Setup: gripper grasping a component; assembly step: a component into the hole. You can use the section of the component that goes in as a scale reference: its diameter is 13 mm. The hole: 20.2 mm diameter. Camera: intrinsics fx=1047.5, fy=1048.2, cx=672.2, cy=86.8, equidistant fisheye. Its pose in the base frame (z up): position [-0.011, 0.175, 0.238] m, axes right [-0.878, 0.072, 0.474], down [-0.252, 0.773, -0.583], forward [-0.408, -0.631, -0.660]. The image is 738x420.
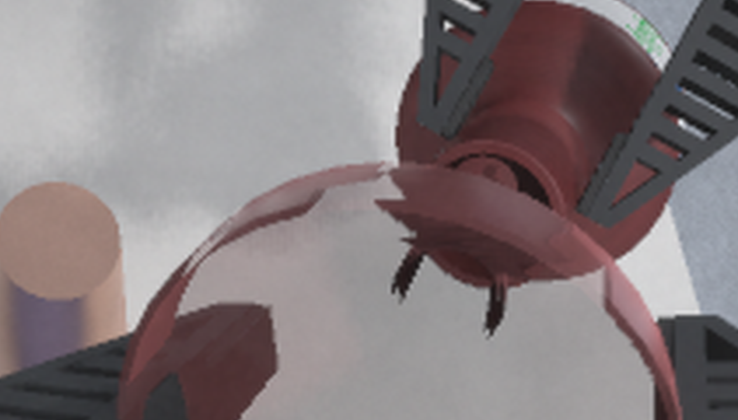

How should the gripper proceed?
Swing the component's rear end 6° left, pivoting on its leading end. Move the component 4.7 mm down in the image. Then push it straight in.

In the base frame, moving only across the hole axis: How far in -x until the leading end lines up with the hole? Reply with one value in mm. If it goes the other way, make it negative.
1.6

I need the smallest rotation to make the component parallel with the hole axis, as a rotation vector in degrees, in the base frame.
[-2, 4, -5]

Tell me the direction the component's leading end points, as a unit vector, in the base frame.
[-0.28, -0.77, -0.57]

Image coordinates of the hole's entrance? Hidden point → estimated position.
(487, 217)

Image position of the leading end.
(483, 189)

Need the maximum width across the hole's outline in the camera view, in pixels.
133 px

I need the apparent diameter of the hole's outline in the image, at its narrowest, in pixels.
122 px

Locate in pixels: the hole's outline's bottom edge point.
(490, 279)

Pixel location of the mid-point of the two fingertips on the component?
(459, 345)

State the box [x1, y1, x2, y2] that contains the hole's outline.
[423, 153, 552, 279]

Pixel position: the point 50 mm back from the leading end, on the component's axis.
(438, 328)

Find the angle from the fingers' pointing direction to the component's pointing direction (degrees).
5°

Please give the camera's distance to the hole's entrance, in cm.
15.9 cm

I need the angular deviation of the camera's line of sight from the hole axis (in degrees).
22°

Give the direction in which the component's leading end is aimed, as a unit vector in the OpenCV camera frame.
[-0.08, -0.19, 0.98]

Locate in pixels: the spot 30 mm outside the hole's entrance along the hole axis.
(439, 290)

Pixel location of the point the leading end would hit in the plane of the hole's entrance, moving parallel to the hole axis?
(485, 187)

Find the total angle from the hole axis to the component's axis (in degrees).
6°
